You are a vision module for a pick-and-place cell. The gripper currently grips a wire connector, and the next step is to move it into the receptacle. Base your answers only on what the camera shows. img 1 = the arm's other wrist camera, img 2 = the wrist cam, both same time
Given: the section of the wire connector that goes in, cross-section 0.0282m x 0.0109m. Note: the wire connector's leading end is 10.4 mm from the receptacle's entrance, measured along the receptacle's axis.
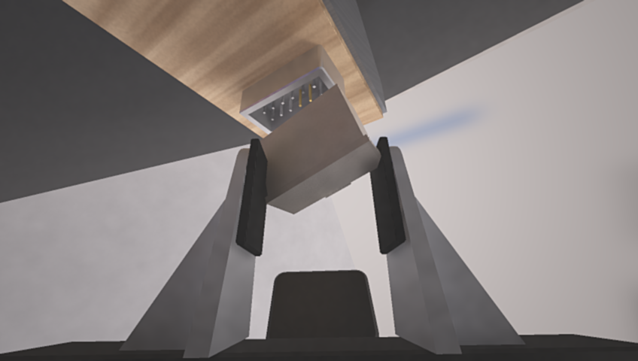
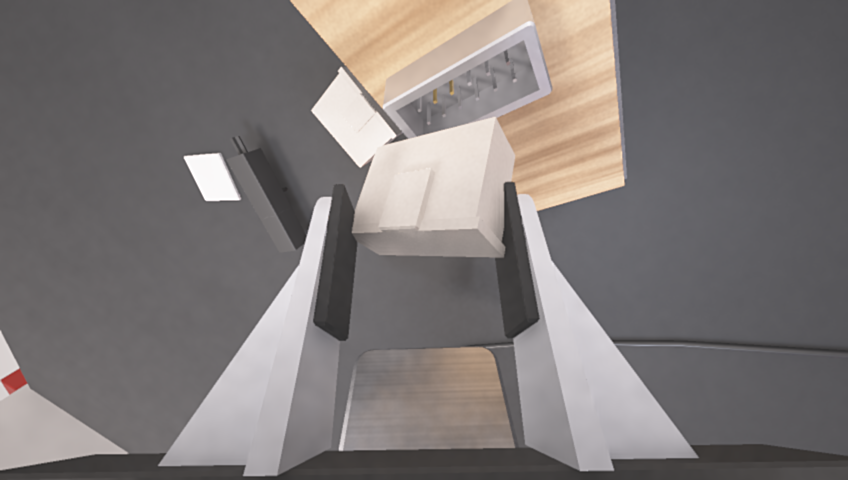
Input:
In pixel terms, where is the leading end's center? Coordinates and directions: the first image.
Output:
x=305, y=124
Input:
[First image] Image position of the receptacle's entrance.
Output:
x=291, y=107
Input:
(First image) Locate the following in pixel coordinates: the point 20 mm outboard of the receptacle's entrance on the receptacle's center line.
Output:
x=290, y=159
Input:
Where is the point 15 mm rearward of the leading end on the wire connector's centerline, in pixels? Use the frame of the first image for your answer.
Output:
x=318, y=162
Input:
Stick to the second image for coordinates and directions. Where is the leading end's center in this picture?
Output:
x=442, y=150
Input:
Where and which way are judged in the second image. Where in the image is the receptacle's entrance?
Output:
x=465, y=100
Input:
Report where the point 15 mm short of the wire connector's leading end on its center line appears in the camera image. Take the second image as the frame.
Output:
x=426, y=211
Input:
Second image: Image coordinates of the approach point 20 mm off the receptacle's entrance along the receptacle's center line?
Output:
x=471, y=171
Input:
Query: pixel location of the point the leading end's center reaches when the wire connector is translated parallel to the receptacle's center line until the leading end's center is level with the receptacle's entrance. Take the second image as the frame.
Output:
x=441, y=116
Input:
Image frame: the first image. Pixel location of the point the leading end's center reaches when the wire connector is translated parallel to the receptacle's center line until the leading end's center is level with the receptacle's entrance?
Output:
x=305, y=98
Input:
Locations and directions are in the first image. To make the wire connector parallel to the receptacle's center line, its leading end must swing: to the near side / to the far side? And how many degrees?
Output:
near side, 9.4°
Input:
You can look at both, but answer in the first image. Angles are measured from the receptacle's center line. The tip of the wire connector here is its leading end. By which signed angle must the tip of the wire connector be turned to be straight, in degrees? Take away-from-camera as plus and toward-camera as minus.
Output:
-9.4°
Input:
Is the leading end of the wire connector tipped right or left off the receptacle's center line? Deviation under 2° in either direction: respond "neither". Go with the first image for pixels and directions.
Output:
left
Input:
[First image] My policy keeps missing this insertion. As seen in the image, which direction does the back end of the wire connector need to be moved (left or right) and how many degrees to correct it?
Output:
Left, 12.2 degrees
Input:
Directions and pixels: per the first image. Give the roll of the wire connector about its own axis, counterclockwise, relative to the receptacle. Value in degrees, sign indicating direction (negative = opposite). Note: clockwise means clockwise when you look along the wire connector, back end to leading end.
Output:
0.2
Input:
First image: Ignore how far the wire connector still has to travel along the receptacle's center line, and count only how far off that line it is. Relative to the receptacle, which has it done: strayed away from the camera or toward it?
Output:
toward
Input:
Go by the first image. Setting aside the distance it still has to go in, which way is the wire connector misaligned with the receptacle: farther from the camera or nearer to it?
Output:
Nearer
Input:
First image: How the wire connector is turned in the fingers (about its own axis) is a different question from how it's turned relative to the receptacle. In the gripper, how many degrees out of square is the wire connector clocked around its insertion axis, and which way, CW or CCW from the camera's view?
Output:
32.7° CCW
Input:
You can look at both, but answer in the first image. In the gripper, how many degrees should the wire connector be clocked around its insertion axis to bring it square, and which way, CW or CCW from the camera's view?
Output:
32.7° CW
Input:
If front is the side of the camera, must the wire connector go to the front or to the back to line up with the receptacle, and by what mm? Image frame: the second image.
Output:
To the front, 3.6 mm.
